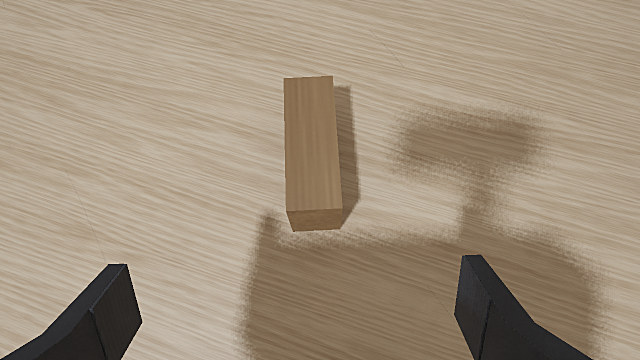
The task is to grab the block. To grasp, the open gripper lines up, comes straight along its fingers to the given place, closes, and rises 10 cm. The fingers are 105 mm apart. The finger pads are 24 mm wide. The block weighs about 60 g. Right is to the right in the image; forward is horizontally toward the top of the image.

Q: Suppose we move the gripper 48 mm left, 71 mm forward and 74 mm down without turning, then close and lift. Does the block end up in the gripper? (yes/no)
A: no
